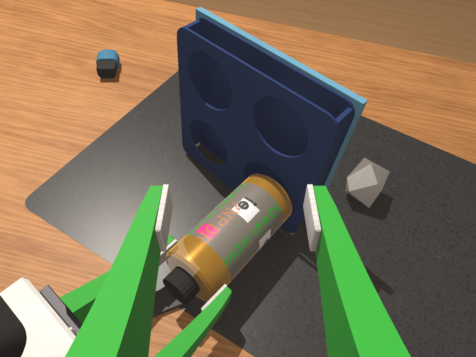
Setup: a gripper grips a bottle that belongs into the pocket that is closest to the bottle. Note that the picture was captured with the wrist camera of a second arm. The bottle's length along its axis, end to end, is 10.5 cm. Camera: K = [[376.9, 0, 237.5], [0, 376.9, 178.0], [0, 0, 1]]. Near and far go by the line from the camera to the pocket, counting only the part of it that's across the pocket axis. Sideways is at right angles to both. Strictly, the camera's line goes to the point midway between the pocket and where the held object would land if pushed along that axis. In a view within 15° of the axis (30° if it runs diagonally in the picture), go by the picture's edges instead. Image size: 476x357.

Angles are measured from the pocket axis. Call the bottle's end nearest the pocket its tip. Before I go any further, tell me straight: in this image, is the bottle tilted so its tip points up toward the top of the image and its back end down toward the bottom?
Yes

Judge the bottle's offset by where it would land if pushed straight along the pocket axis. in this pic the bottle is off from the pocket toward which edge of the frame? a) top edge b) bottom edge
b

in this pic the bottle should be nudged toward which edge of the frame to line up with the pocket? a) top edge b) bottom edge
a

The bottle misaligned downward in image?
Yes
